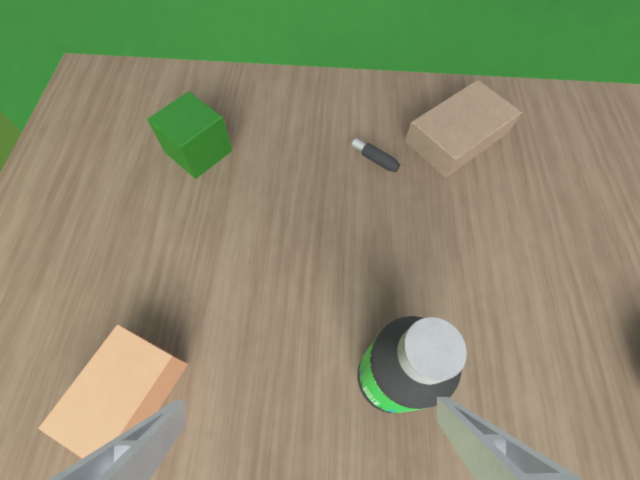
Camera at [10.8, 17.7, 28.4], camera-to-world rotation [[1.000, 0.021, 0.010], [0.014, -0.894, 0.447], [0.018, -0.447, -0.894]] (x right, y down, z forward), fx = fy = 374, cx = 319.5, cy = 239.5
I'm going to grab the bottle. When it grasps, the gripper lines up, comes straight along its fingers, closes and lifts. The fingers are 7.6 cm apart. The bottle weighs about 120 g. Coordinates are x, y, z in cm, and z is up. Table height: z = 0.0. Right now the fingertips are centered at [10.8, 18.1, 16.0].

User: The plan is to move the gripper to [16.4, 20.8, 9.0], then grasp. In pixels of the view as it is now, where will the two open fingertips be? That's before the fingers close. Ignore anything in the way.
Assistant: [349, 360] and [499, 358]

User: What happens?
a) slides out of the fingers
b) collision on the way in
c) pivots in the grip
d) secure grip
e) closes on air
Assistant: d
